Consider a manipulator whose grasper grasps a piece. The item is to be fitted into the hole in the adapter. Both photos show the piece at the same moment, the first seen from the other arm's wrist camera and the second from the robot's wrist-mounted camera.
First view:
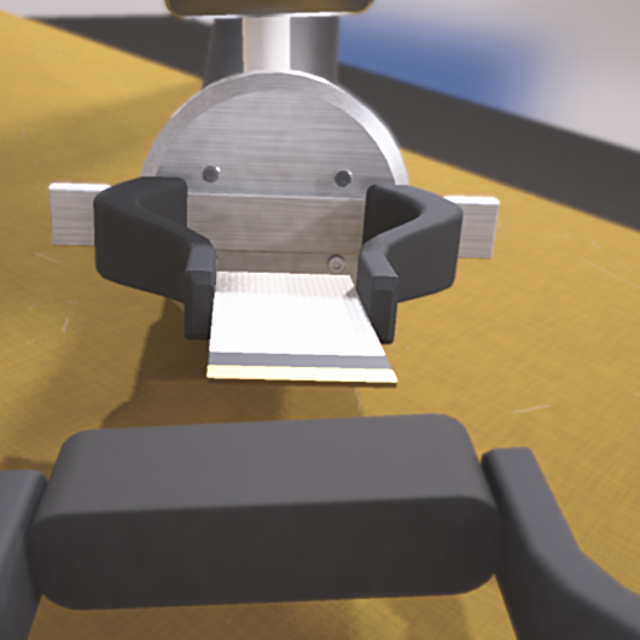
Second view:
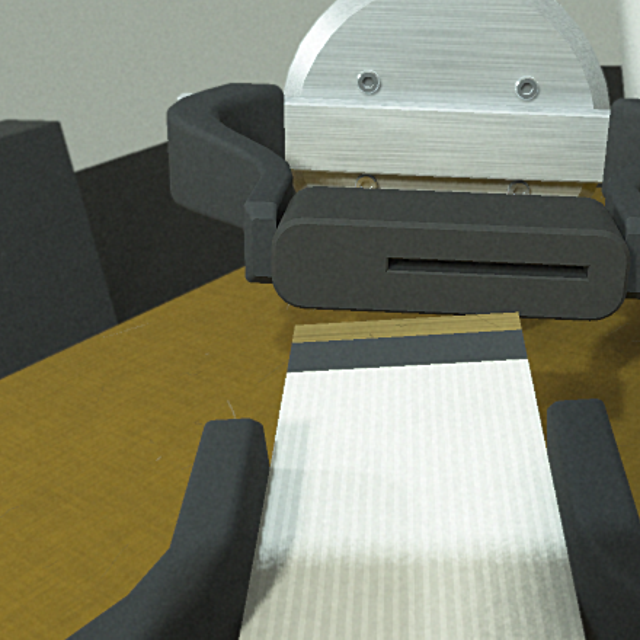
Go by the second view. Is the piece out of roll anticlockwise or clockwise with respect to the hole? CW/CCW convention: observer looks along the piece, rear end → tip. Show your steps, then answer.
Across its tip, its midline runs from (296, 329) to (517, 316)
Matched to the hole, that would run from (295, 319) to (517, 325)
So it's rolled about 6° anticlockwise
Answer: anticlockwise
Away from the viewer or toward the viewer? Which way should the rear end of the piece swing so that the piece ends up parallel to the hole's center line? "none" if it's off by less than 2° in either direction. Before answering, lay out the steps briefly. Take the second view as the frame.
Tip at (406, 322)
30 mm back along its center line: (408, 486)
If it were straight, that would be at (397, 454)
The difference has a component of 33.4 px away from the viewer
At about 8.84 px/mm, that's 33.4 / 8.84 = 3.8 mm
Its rear end leans asin(3.8 / 30) = 7° that way, so its tip points toward the viewer
Answer: toward
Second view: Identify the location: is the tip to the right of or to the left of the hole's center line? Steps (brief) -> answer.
Tip at (406, 322), hole at (487, 269)
Gap along the axis ≈ 18.6 mm
Pushed straight in, it lands at (410, 267)
Its miss has a component of 77.5 px to the left
Scale that way ≈ 7.0 px/mm
Offset = 77.5 / 7.0 = 11.1 mm
Answer: left
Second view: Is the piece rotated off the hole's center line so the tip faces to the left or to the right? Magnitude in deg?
left, 2°
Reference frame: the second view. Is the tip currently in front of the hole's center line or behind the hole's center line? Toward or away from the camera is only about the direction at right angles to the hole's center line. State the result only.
in front
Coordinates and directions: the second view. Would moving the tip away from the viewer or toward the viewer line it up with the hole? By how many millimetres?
away, 0.6 mm
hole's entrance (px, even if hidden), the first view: (221, 462)
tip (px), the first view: (302, 382)
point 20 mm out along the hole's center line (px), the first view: (227, 379)
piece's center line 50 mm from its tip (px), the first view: (284, 281)
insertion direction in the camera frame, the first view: [0.00, 0.45, -0.89]
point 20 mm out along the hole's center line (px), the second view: (496, 329)
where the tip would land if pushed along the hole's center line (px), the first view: (308, 460)
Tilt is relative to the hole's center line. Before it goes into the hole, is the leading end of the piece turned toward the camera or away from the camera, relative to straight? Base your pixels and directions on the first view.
toward
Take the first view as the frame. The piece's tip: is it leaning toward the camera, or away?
toward
